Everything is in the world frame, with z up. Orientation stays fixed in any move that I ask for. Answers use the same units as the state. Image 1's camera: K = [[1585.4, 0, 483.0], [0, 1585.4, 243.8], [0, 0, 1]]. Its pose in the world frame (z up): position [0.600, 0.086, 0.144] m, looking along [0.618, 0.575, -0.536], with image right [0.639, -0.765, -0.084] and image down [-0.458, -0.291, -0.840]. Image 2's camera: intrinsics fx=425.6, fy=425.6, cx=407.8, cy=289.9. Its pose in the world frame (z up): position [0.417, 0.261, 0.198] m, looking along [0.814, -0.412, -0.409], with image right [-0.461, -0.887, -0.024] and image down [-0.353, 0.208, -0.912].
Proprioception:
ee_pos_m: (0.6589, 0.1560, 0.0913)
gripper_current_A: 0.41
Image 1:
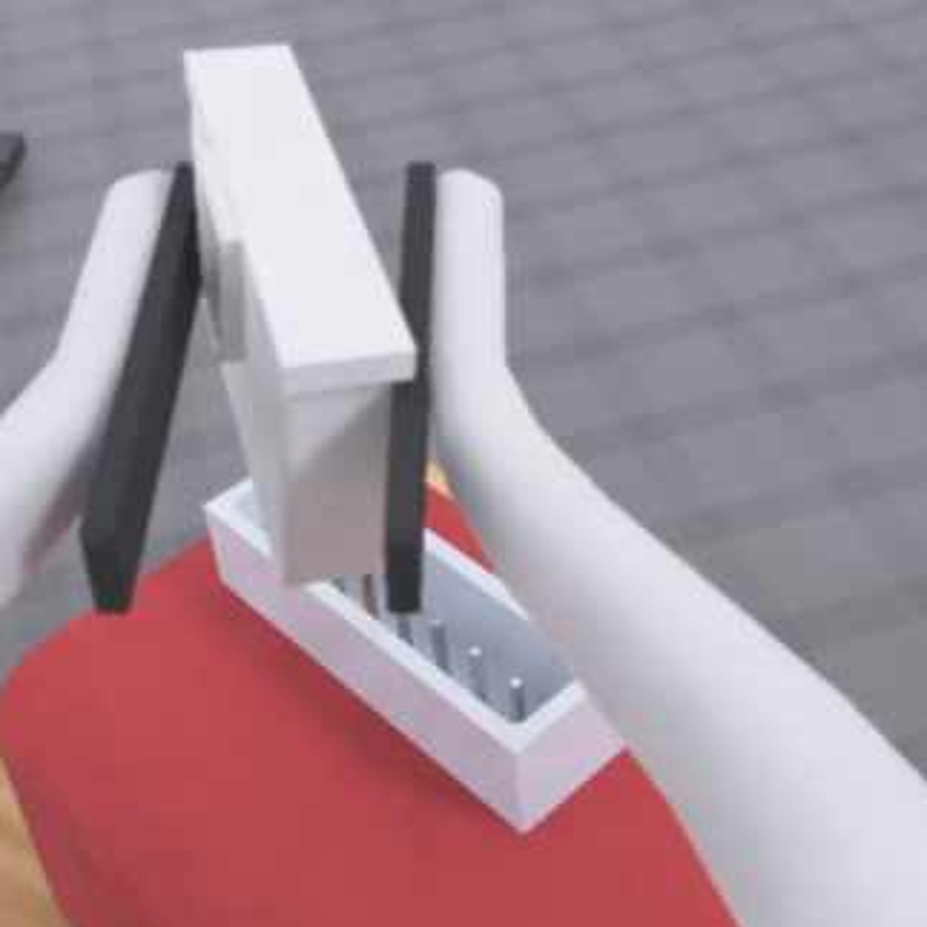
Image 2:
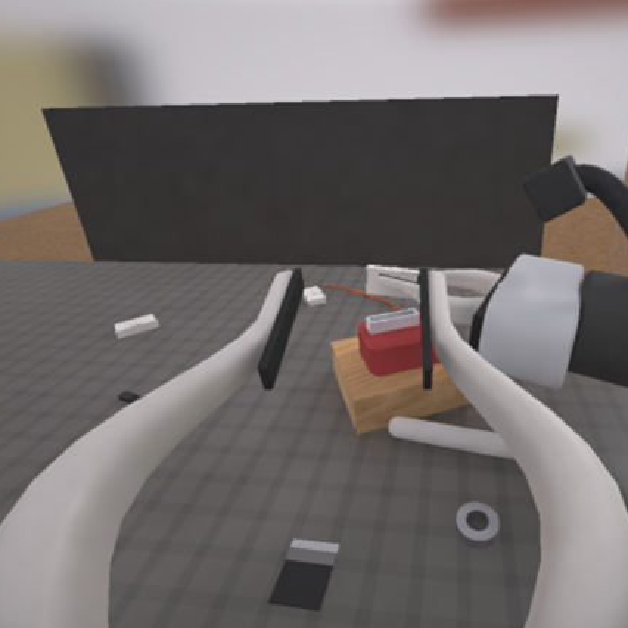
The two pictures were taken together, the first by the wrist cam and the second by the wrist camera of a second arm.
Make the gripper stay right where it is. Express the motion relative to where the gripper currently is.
(0.0000, 0.0000, 0.0000)
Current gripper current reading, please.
0.41 A
